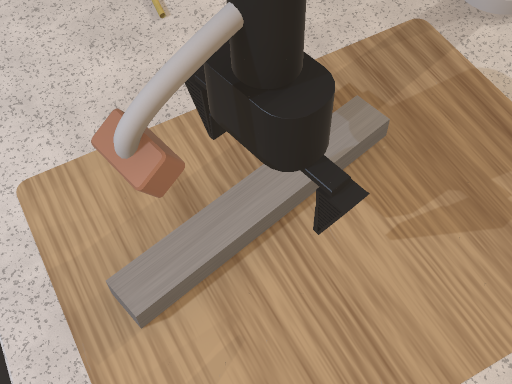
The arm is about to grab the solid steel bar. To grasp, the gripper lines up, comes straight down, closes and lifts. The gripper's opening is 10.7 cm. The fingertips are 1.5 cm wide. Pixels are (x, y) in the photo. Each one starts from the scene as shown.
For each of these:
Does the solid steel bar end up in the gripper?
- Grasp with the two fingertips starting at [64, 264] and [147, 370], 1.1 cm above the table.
No
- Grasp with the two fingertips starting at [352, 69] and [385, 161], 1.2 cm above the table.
No
